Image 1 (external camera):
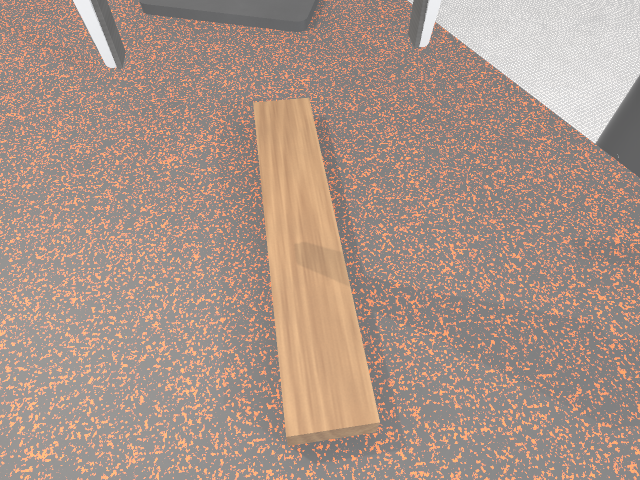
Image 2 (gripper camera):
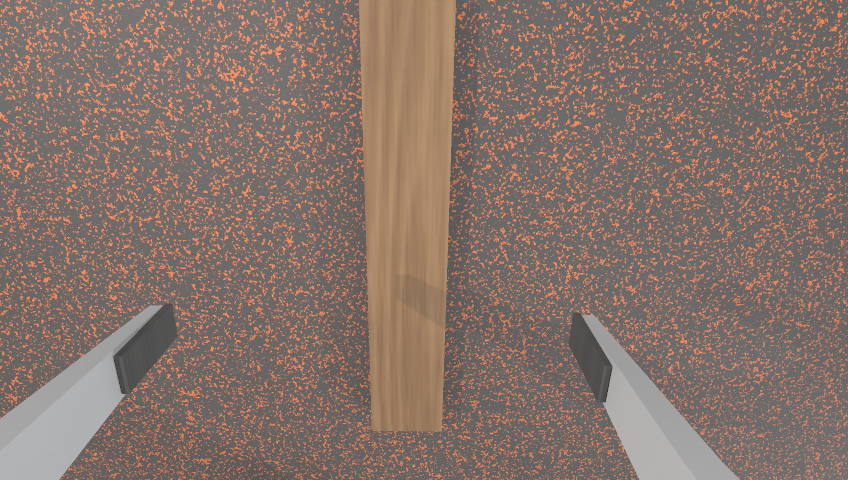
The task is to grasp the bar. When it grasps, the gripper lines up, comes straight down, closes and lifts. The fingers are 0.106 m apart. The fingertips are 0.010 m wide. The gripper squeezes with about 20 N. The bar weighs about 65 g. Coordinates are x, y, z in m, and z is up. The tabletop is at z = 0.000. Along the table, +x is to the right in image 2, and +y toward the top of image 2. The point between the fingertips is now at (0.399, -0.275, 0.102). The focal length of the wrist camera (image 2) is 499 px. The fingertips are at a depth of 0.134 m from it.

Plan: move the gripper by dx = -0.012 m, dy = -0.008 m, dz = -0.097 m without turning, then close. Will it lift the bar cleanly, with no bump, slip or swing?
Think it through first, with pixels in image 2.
Open fingertips: (249, 226) and (481, 232)
Their height above the table: 0.004 m
Way in: clear.
The fingers overlap it by 0.011 m from their tips.
Width at the pads: 0.035 m
Once gripped, the pads press on it head-on.
Weight: about 65 g
Center of mass: (407, 242), 0.005 m horizontally from the middle of where it's gripped
The pads can hold that.
Answer: Yes

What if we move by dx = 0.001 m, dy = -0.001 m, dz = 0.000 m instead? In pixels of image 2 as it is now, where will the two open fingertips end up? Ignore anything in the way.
(179, 323) and (572, 331)
